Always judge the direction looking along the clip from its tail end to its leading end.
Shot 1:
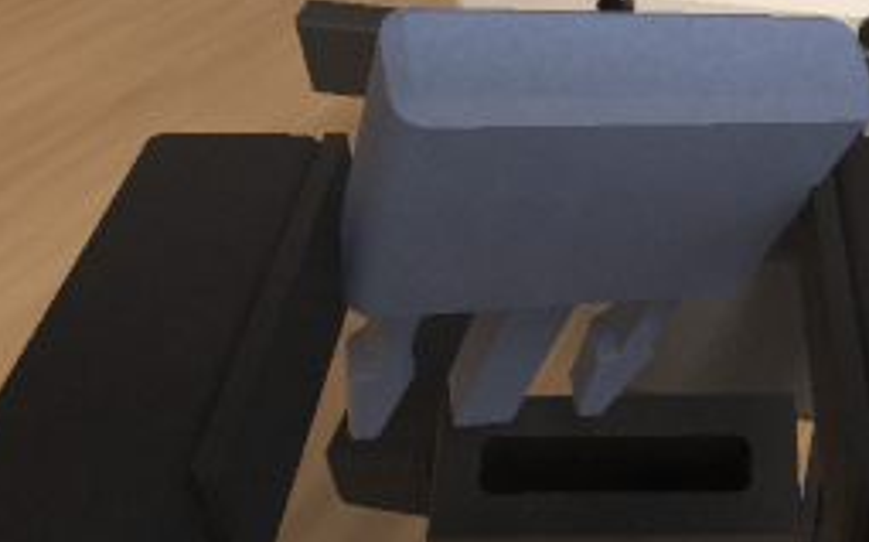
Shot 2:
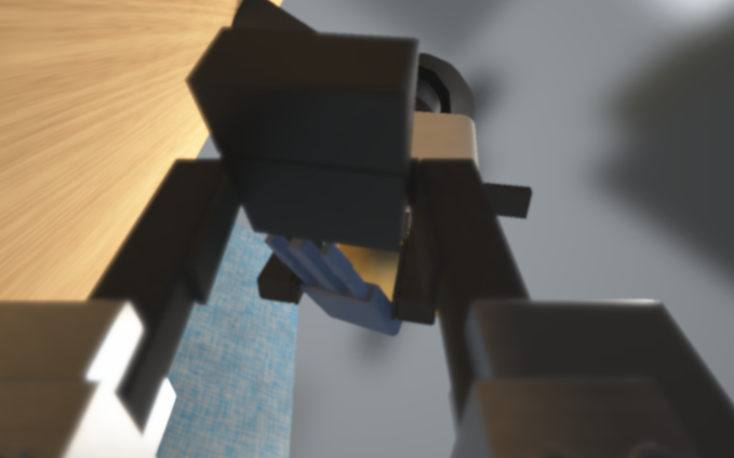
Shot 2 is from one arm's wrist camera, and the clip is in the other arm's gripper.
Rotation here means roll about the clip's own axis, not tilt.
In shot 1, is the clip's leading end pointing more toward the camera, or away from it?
away
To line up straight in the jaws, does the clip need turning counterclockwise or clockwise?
clockwise
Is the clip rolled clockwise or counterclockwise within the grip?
counterclockwise
